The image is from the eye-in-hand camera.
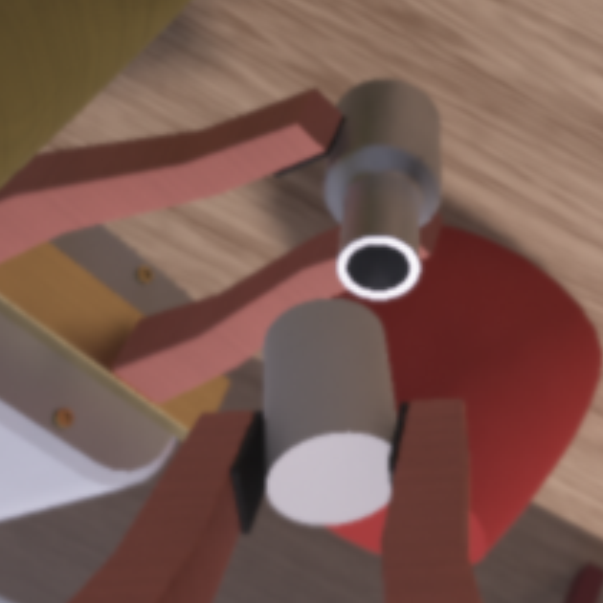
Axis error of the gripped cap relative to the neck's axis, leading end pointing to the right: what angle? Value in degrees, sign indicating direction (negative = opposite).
-7.5
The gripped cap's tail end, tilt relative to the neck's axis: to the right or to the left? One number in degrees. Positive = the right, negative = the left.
7.5
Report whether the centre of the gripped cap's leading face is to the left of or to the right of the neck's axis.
Left
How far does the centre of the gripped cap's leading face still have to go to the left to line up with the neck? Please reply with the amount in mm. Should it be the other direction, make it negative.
-8
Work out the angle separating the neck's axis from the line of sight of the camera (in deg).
39.6
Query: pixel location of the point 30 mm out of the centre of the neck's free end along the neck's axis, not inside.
[371, 392]
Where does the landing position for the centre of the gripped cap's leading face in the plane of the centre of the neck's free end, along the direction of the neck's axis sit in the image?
[332, 270]
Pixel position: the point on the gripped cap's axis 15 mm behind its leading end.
[330, 408]
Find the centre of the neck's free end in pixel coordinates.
[378, 268]
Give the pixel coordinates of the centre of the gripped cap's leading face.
[324, 341]
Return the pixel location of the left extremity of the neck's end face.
[337, 265]
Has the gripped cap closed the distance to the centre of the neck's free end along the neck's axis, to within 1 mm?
No
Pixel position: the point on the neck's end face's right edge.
[418, 270]
